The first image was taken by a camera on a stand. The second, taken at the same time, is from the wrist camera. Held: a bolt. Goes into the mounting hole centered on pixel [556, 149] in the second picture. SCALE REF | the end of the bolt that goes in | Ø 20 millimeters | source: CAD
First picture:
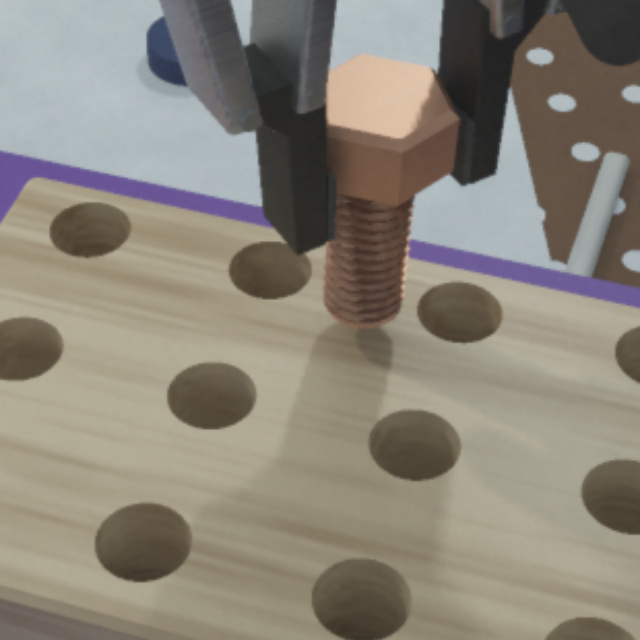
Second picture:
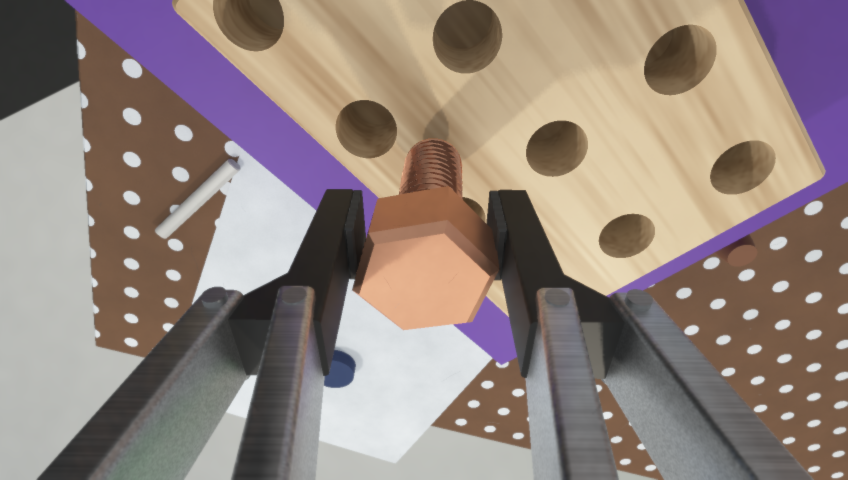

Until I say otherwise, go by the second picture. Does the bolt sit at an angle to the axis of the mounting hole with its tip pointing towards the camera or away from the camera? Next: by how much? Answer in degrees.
1° away

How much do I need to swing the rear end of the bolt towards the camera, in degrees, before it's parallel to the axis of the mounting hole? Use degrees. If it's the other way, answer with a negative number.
-1

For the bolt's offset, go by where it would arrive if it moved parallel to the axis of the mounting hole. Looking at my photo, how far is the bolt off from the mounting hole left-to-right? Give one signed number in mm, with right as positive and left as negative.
-42.0 mm
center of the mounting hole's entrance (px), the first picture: (211, 395)
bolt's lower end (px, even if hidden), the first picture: (362, 301)
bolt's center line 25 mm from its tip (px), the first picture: (369, 225)
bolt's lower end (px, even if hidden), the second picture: (433, 163)
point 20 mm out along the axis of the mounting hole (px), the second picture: (570, 176)
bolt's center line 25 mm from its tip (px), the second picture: (430, 201)
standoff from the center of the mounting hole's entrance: 7.7 mm
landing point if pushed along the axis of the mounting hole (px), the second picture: (433, 154)
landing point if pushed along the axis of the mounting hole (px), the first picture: (361, 323)

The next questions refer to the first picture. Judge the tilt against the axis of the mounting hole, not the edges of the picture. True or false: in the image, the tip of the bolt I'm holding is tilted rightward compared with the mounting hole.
False

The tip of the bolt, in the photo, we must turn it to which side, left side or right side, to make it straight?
right
